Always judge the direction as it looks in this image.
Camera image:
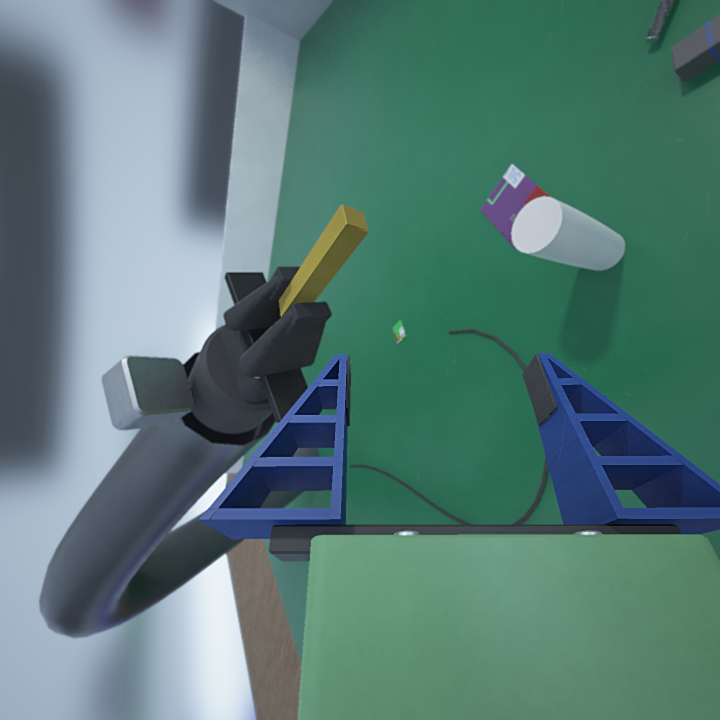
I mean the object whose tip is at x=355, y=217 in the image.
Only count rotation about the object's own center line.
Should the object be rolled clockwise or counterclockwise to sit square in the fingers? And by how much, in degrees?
counterclockwise, 15°
